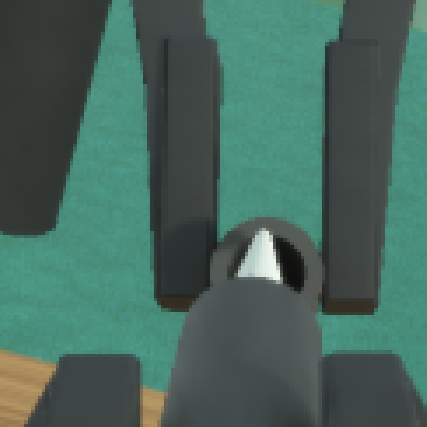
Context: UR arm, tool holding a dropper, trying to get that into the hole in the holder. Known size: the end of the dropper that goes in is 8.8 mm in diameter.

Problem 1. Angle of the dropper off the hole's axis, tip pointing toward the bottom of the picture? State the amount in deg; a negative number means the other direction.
-19

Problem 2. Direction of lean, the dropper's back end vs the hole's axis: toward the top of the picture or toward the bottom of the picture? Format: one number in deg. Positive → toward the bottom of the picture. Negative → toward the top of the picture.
19

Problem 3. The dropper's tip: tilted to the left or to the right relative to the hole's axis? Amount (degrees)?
right, 1 degree

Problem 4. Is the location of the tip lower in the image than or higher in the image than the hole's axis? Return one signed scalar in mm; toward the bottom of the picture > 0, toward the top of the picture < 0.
-4

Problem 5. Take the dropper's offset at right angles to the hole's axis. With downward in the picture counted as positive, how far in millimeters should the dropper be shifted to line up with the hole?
+4 mm
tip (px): [263, 236]
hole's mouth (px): [266, 272]
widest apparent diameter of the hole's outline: 78 px
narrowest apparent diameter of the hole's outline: 77 px
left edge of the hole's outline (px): [227, 273]
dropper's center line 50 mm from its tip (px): [251, 340]

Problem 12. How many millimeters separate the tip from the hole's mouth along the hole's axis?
Can't tell exactly when looking along the axis: probably 0 to 22 mm. A look from the side would help.
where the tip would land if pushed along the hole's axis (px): [263, 239]
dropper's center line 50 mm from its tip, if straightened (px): [259, 179]
